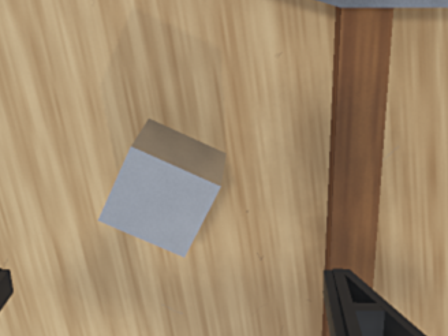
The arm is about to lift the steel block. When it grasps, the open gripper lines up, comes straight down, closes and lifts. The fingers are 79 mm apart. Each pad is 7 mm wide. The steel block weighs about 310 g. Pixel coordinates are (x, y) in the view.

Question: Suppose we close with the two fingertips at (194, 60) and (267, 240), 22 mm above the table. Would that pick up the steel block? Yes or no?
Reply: No
